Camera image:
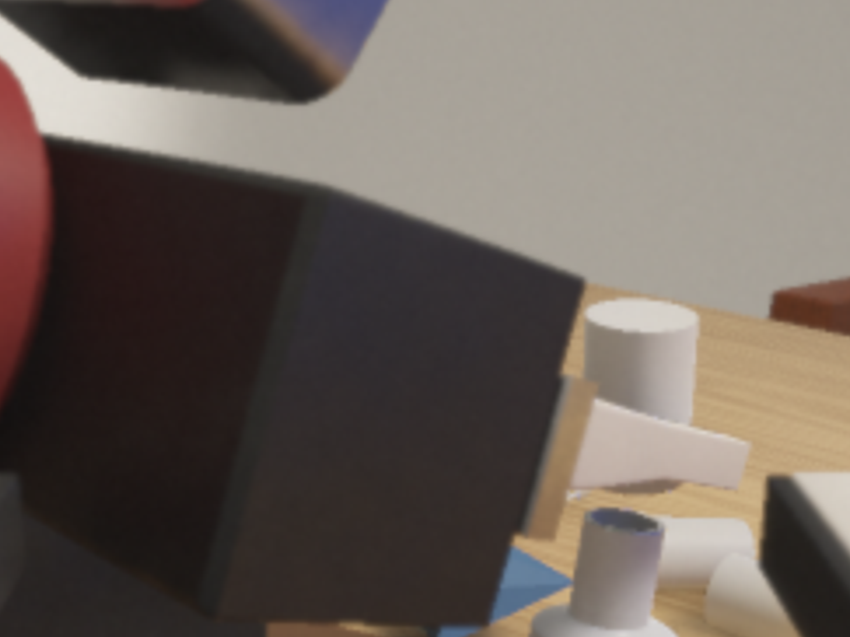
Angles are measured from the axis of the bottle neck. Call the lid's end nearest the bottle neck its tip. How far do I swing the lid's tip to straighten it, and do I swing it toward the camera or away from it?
9°, toward the camera
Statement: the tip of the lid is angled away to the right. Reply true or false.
true
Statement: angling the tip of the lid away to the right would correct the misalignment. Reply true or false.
false
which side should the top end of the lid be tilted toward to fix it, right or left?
right
